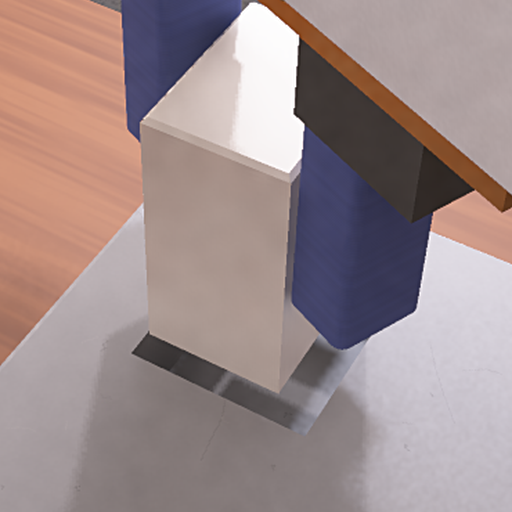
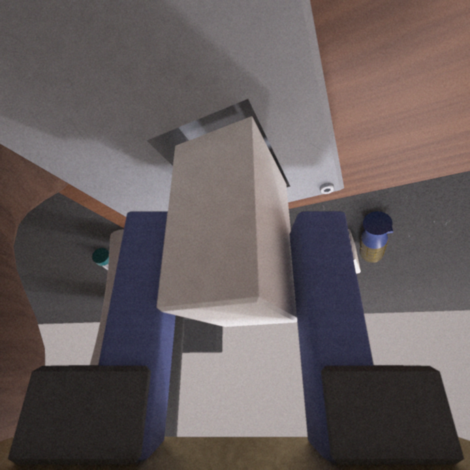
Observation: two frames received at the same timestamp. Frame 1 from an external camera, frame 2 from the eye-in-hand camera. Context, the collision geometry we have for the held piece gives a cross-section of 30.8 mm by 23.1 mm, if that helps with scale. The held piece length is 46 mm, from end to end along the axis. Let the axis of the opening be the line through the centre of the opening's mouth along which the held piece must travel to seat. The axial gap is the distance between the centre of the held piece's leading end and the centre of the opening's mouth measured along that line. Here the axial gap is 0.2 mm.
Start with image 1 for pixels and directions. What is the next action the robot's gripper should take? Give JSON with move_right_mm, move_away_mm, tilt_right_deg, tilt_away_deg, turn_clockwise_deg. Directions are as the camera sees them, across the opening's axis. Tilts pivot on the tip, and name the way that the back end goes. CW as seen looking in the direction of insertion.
{"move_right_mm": 2.5, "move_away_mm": -1.7, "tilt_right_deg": 0, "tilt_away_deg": 0, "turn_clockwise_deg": 0}
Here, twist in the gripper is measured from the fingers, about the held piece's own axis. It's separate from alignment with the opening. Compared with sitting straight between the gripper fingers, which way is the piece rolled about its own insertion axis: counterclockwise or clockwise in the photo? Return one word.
counterclockwise
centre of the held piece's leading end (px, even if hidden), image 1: x=260, y=301
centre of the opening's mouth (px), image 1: x=275, y=311
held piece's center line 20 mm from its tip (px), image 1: x=264, y=215
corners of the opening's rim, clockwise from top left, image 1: x=250, y=203, x=413, y=270, x=304, y=436, x=130, y=353
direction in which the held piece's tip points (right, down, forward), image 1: [0.00, 0.70, 0.71]
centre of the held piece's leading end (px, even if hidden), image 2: x=236, y=164
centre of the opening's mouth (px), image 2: x=226, y=166
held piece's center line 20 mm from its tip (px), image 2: x=236, y=221
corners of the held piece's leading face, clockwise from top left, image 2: x=179, y=144, x=250, y=117, x=282, y=181, x=226, y=196
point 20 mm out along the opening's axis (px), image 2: x=226, y=222
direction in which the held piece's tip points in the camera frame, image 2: [0.00, -0.91, 0.41]
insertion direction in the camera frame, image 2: [0.00, -0.91, 0.41]
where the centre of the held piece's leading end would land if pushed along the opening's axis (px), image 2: x=236, y=164
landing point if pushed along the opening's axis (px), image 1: x=260, y=302
